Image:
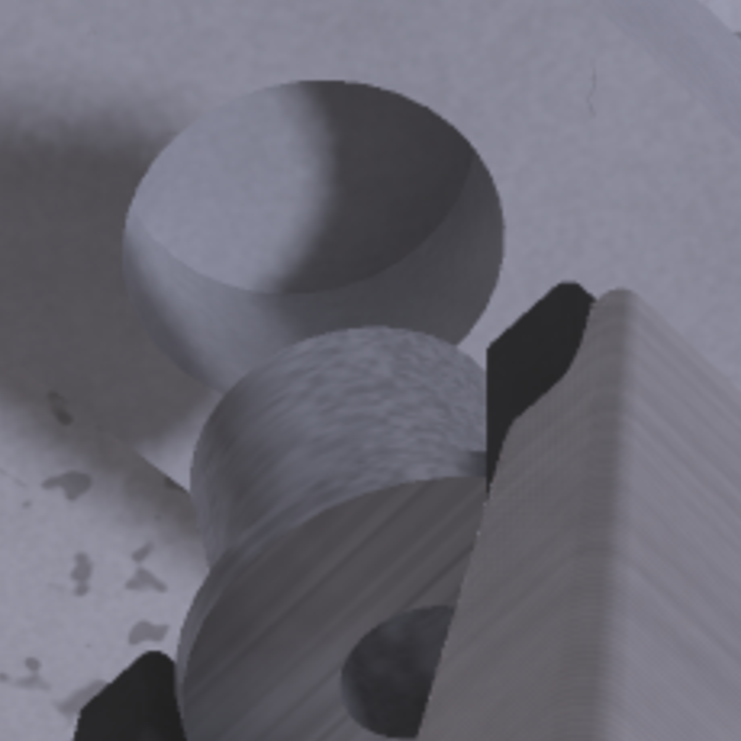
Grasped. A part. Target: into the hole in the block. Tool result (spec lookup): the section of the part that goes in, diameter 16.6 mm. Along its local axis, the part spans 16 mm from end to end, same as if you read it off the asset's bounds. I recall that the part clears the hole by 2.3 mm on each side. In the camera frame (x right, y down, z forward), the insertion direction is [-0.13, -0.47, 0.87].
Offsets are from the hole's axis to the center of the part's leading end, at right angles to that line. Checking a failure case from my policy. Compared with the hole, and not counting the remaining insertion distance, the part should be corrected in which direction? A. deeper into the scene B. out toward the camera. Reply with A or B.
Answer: B
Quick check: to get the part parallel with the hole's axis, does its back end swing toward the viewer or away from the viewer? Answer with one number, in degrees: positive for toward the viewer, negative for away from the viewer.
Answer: 3
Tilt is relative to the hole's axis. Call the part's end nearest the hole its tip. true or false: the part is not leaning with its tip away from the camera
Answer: true
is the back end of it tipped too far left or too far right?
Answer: right
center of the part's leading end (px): (352, 463)
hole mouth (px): (315, 249)
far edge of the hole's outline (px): (340, 406)
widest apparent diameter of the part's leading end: 327 px
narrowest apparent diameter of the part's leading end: 254 px
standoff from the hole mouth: 17 mm
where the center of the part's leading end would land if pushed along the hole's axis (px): (323, 287)
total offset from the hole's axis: 3 mm
